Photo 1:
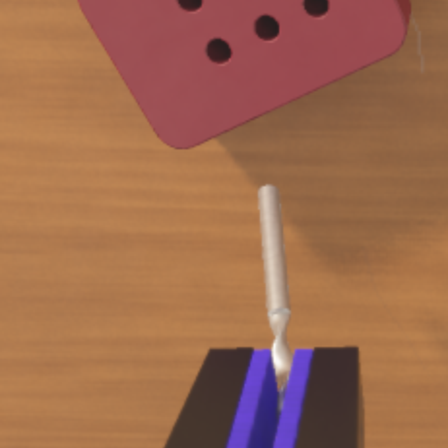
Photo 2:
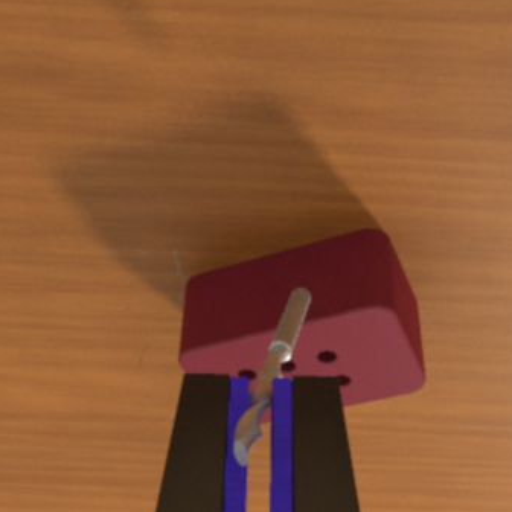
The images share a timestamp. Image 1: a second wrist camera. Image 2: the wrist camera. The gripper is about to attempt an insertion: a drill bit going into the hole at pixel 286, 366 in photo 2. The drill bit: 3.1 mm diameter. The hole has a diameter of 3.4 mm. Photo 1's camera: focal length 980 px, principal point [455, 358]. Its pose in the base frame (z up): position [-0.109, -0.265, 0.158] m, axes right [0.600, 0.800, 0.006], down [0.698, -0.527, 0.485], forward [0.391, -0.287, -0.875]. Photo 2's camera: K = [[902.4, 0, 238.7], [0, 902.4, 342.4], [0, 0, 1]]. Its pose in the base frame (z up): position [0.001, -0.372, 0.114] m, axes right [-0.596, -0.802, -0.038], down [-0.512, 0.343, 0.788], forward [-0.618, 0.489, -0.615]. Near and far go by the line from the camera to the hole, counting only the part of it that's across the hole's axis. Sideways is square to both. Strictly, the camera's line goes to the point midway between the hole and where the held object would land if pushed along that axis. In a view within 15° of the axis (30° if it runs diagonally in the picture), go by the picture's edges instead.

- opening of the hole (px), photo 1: [266, 28]
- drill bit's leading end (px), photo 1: [268, 191]
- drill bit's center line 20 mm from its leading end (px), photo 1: [278, 302]
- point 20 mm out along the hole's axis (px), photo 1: [239, 60]
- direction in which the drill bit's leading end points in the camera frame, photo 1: [-0.16, -0.84, 0.52]
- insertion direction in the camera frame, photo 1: [-0.01, -0.48, 0.87]
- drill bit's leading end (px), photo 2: [301, 296]
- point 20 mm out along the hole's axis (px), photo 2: [285, 465]
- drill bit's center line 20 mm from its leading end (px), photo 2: [282, 346]
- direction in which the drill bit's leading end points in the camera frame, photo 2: [0.19, -0.38, 0.90]
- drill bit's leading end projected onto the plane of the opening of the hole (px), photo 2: [301, 283]
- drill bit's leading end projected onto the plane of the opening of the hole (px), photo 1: [271, 184]

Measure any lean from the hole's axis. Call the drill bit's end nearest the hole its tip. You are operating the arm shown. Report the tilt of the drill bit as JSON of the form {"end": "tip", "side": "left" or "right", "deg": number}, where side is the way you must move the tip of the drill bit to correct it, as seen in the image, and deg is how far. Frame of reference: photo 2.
{"end": "tip", "side": "left", "deg": 8}

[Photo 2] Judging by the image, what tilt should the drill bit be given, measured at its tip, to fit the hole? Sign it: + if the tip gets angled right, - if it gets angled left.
-8°

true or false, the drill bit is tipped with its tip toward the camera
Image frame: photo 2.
false

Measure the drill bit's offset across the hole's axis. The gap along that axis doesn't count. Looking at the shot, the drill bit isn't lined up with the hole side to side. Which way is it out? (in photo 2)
Right

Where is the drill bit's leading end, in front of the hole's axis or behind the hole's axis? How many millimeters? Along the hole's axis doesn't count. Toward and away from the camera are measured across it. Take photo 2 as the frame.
22.0 mm in front

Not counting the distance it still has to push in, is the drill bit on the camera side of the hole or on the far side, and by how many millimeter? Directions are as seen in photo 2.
On the camera side, 22.0 mm.

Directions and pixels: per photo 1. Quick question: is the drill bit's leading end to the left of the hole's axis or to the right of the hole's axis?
right
